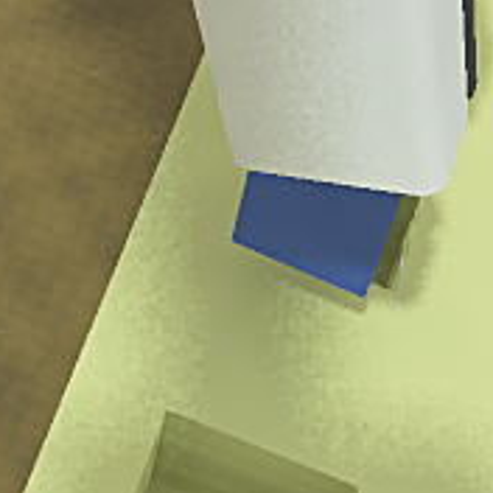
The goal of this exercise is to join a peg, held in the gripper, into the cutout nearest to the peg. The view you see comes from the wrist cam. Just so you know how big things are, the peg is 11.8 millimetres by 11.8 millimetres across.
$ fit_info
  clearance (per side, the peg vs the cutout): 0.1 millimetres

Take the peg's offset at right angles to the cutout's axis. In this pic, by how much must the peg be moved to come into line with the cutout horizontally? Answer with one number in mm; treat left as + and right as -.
-2.1 mm
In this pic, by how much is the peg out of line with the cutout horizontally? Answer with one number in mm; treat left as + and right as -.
+2.1 mm
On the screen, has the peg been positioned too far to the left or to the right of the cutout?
It has been positioned too far to the left.
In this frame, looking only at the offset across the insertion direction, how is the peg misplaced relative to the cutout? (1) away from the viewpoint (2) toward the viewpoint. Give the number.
2
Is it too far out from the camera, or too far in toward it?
Too far in toward the camera, 7.5 mm.
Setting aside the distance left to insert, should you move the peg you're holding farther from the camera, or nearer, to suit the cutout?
Farther
